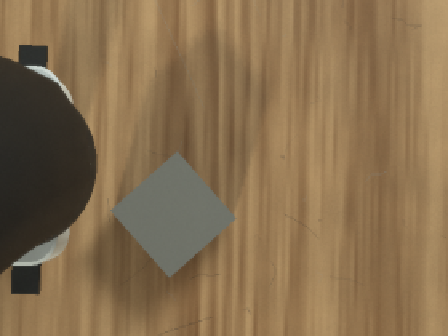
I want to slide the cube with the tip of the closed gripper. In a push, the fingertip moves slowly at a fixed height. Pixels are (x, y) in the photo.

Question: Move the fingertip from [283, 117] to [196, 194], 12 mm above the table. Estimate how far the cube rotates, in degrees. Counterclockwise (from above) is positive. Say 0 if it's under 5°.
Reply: 0
